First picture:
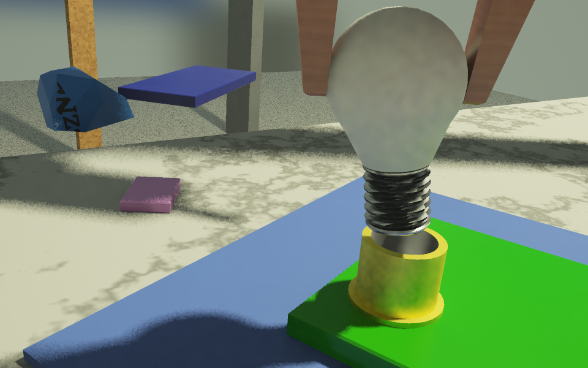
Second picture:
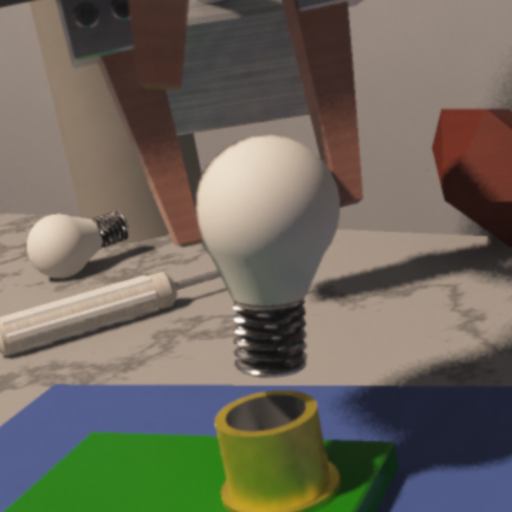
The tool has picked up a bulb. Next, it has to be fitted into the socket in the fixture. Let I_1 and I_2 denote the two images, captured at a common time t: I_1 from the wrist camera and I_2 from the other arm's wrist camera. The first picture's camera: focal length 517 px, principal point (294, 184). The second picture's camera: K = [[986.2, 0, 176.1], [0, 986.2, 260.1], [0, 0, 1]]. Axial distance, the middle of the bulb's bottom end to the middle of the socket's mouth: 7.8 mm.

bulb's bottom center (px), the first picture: (397, 222)
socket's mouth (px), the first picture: (404, 238)
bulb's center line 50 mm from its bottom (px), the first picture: (393, 20)
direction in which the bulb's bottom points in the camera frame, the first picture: [0.09, 0.93, 0.36]
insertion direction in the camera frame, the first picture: [-0.07, 0.93, 0.36]
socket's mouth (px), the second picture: (265, 412)
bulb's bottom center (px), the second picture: (270, 365)
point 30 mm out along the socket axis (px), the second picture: (240, 287)
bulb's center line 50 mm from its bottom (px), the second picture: (264, 149)
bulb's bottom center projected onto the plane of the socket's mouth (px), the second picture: (276, 396)
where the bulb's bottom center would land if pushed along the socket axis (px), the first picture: (393, 249)
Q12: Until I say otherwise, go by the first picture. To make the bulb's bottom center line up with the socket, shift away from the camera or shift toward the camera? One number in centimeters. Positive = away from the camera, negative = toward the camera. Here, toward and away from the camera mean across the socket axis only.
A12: 0.8
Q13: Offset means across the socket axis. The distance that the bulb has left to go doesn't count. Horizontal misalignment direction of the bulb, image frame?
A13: left
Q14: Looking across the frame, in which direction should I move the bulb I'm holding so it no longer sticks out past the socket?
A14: To the right.
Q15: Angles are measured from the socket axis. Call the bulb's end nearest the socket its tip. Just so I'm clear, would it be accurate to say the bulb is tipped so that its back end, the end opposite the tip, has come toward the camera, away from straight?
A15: Yes
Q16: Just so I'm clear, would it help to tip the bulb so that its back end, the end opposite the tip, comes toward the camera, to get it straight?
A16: No
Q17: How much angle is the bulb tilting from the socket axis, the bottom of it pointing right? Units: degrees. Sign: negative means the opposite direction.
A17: 9
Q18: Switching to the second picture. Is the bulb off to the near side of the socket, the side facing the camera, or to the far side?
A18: far
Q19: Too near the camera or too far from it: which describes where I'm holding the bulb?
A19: Too far from it.
